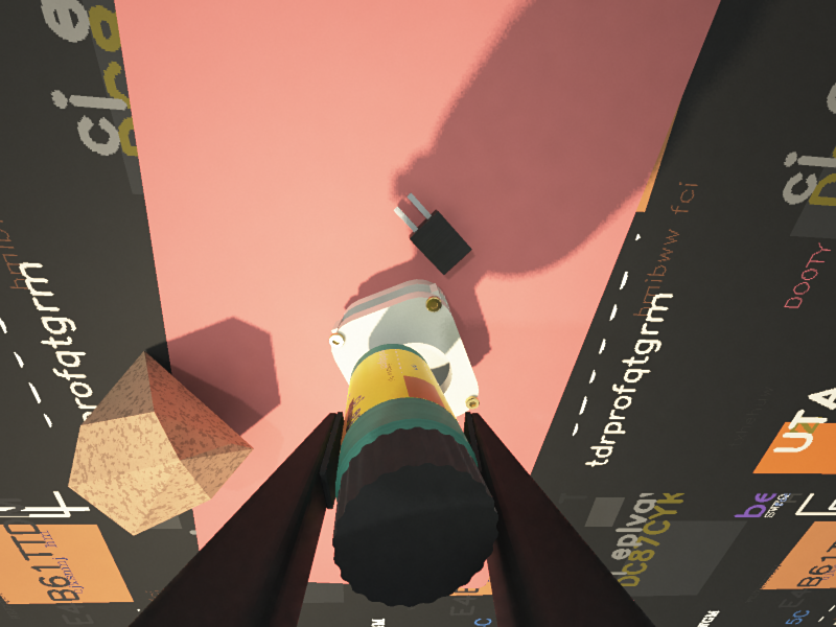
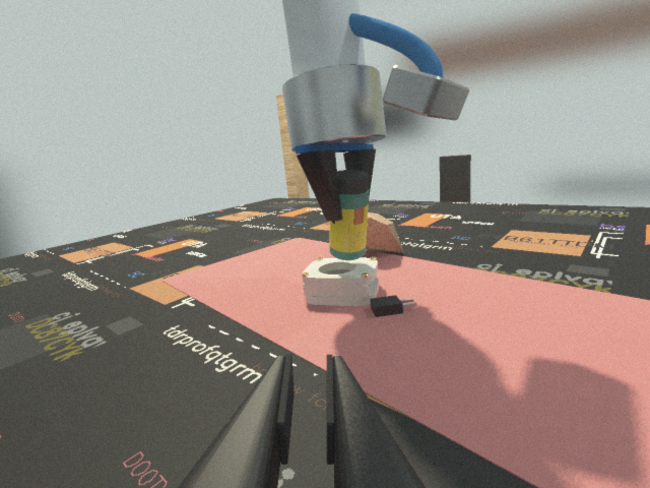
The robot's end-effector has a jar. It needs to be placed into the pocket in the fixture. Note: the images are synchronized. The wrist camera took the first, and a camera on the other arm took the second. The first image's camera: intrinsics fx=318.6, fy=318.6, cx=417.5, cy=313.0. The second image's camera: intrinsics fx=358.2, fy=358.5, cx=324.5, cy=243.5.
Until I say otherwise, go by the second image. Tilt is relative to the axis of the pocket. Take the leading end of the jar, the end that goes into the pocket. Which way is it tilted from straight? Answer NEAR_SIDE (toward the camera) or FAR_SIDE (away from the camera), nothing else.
FAR_SIDE
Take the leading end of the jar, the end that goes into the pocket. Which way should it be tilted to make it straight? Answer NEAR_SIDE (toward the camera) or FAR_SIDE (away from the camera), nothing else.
NEAR_SIDE
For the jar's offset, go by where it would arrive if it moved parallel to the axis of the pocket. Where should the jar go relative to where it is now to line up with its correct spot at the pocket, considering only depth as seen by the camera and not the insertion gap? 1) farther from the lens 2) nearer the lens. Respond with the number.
2
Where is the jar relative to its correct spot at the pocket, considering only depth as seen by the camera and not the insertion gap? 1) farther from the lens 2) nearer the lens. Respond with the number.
1
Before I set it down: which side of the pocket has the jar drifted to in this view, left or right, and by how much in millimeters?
Right, 11.0 millimeters
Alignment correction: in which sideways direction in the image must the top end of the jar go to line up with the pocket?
Left
